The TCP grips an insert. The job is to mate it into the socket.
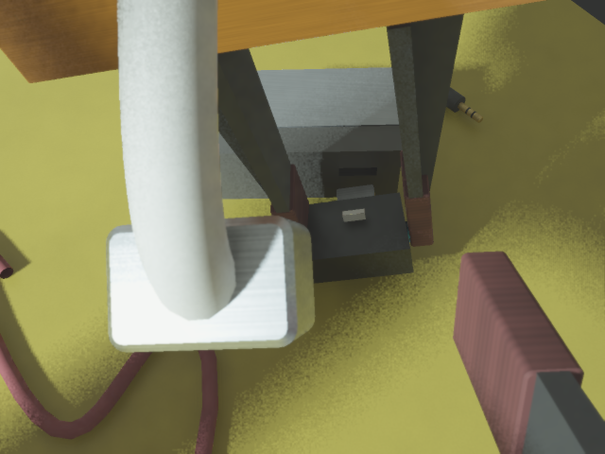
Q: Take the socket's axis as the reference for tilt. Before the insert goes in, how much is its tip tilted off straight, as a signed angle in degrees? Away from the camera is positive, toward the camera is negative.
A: +1.8°
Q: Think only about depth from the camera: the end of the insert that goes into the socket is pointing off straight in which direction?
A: Away from the camera
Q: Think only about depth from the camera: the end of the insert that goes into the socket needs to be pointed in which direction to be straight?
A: Toward the camera
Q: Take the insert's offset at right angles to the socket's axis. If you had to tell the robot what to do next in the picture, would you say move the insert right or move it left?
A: I'd say move it right.
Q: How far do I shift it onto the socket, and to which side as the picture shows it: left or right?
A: 1.4 mm to the right
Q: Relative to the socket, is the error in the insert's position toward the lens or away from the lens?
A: Away from the lens
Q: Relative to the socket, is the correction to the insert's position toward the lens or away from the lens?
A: Toward the lens
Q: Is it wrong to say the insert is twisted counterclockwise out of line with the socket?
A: No
